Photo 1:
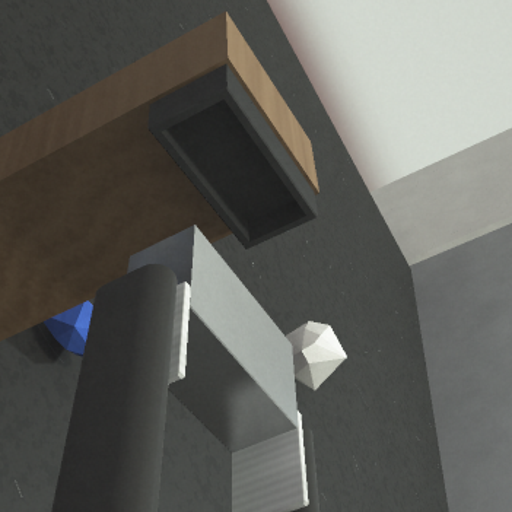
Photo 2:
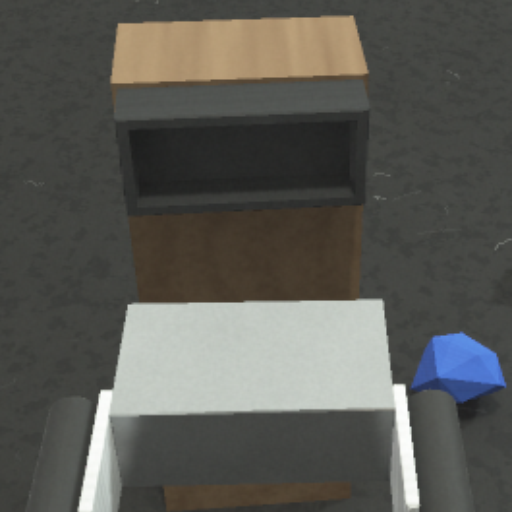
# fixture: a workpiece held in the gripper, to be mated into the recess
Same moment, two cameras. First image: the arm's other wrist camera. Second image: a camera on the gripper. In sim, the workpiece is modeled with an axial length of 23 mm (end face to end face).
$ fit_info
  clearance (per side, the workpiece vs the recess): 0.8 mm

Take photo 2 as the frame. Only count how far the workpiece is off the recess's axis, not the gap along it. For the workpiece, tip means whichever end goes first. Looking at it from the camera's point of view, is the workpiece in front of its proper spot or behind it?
behind

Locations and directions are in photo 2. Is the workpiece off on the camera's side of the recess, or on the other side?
the other side

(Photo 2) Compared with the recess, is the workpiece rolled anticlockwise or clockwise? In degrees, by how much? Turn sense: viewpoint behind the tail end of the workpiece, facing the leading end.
0°

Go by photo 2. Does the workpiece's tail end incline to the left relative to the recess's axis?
yes

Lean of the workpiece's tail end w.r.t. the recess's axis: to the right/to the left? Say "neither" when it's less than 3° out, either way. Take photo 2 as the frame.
left
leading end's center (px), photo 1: [215, 302]
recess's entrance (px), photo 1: [237, 176]
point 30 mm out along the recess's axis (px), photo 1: [241, 260]
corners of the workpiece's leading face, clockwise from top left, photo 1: [129, 255], [195, 223], [291, 343], [232, 369]
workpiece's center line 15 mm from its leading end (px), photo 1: [213, 354]
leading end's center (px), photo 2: [257, 337]
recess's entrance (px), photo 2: [245, 164]
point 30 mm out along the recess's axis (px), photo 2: [252, 268]
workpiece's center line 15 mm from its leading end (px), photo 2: [255, 406]
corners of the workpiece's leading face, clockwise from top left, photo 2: [128, 303], [382, 298], [379, 370], [138, 374]
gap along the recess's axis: 39 mm
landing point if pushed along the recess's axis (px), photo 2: [247, 195]
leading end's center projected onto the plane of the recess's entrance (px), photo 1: [213, 188]
